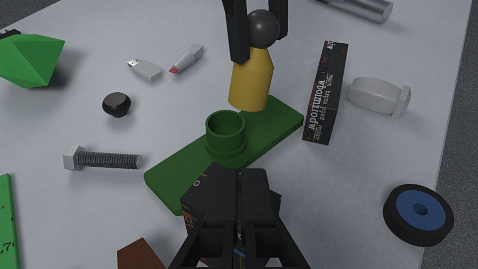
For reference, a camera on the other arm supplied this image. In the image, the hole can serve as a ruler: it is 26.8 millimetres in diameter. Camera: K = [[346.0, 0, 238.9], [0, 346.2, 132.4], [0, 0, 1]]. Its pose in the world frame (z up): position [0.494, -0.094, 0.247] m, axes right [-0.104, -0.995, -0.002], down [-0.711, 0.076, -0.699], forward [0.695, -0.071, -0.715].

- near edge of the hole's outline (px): (224, 135)
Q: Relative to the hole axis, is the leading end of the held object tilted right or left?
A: left
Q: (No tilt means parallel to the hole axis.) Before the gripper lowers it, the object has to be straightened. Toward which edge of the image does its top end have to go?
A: Left
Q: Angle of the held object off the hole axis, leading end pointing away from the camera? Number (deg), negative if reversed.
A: -15
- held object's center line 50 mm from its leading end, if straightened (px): (247, 38)
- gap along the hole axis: 30 mm
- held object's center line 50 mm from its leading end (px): (260, 30)
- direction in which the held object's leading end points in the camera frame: [-0.16, 0.85, 0.50]
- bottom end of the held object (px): (246, 103)
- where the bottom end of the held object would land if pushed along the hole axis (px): (246, 133)
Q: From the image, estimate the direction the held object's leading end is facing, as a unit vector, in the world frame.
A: [-0.24, 0.18, -0.95]
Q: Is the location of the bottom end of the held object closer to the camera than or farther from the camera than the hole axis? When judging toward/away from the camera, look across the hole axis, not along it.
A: closer
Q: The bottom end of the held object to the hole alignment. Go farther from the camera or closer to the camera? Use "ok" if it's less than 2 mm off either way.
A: farther
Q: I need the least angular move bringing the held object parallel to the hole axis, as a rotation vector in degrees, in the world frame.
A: [-11, -14, 0]
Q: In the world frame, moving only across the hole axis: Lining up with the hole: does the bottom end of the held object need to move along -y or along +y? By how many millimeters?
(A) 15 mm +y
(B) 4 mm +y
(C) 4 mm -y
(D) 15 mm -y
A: A
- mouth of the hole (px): (225, 123)
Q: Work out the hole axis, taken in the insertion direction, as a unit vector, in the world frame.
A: [0.00, 0.00, -1.00]
